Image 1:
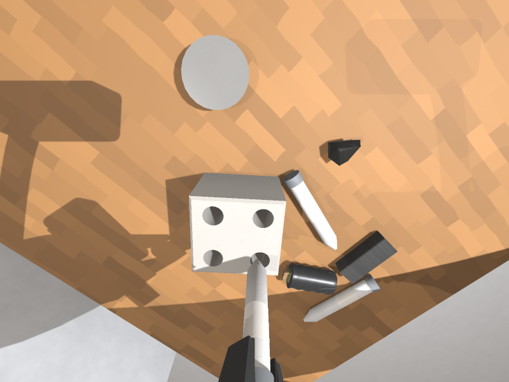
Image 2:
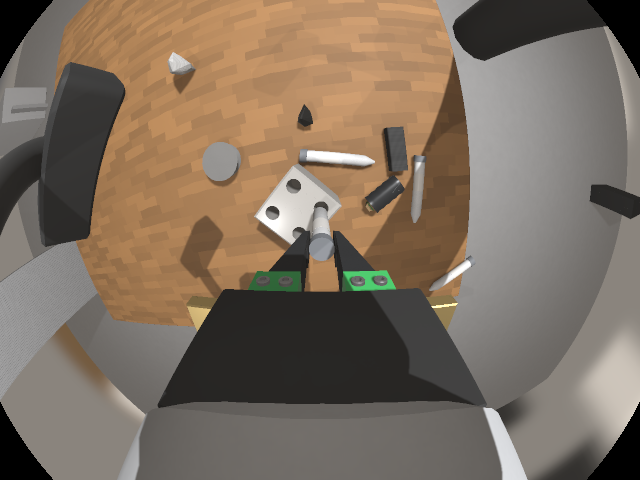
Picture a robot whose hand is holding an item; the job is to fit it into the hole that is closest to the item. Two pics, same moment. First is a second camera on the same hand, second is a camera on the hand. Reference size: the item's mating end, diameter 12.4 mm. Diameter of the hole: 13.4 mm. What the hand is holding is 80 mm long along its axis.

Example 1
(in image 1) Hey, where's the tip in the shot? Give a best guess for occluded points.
(257, 261)
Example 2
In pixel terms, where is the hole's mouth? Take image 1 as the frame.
(259, 260)
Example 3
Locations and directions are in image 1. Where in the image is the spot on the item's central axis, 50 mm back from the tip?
(256, 327)
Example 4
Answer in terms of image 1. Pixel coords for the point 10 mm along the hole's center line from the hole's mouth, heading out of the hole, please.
(260, 270)
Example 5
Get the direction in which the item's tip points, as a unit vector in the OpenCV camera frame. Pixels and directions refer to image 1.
[0.02, -0.38, 0.92]
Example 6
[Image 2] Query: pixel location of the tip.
(320, 210)
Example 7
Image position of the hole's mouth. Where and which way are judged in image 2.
(321, 208)
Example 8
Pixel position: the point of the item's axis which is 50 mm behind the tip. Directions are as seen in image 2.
(320, 230)
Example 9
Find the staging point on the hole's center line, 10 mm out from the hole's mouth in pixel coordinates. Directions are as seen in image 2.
(321, 211)
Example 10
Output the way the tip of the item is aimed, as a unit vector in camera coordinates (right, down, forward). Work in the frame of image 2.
[-0.01, -0.40, 0.92]
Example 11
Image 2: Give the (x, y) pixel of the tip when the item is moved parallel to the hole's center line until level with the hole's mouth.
(320, 210)
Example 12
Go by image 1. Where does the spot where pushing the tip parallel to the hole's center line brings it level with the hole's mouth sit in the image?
(257, 260)
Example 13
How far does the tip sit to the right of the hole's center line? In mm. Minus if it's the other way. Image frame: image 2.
-1.0
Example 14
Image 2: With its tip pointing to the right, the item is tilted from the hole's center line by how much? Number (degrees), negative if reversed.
-1
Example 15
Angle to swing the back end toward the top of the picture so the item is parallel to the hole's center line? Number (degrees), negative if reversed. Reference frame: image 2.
2
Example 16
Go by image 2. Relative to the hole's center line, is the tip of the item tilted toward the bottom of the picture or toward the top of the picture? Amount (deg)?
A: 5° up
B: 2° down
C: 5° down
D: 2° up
D
